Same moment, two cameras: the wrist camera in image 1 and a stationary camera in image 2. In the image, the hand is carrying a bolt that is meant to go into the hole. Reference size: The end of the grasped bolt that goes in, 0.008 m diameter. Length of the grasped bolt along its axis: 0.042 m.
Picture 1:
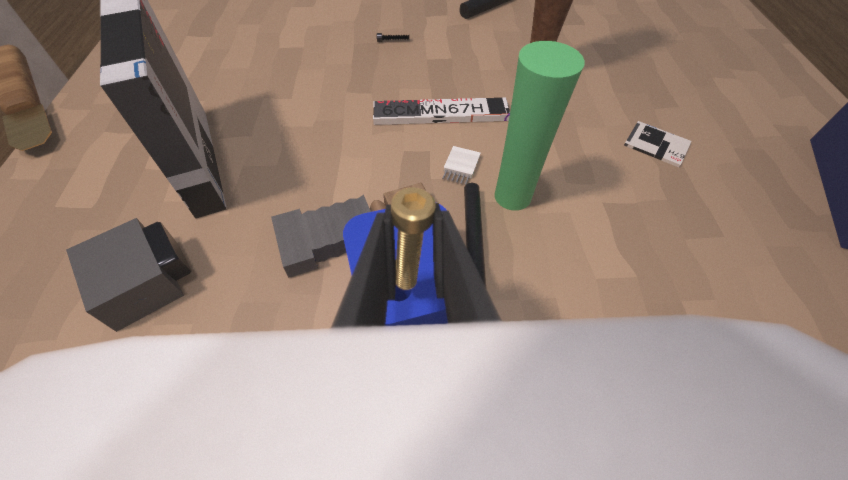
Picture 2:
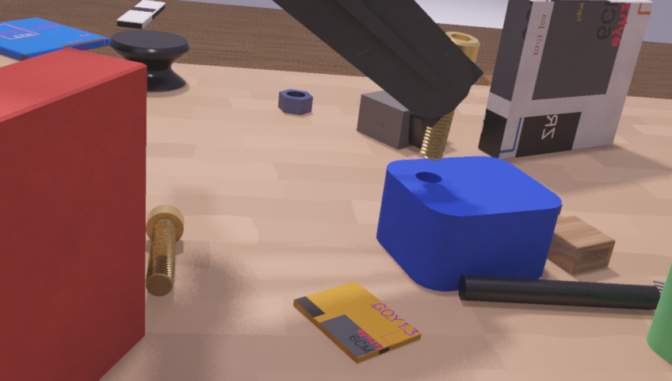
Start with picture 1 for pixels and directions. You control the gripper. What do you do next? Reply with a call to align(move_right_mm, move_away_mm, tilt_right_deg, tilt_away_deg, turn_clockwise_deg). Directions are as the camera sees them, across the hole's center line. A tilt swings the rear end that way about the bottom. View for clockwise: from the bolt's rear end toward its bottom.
align(-2.8, 1.6, -5, -2, 0)
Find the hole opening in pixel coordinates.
[399, 290]
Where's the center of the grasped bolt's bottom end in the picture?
[405, 281]
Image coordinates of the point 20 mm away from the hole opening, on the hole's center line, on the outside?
[396, 261]
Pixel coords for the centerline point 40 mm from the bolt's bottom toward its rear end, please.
[413, 205]
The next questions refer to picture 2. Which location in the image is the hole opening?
[428, 177]
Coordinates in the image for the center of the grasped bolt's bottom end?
[431, 155]
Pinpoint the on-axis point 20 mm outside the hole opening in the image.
[438, 123]
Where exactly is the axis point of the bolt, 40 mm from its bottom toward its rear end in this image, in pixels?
[460, 42]
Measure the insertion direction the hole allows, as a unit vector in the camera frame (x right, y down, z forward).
[-0.11, 0.90, 0.41]
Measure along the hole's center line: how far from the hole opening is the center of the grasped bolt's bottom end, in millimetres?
9.2 mm
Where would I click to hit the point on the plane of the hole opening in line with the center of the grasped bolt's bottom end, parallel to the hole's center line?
[426, 180]
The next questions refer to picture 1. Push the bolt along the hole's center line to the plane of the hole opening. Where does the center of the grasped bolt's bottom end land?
[406, 293]
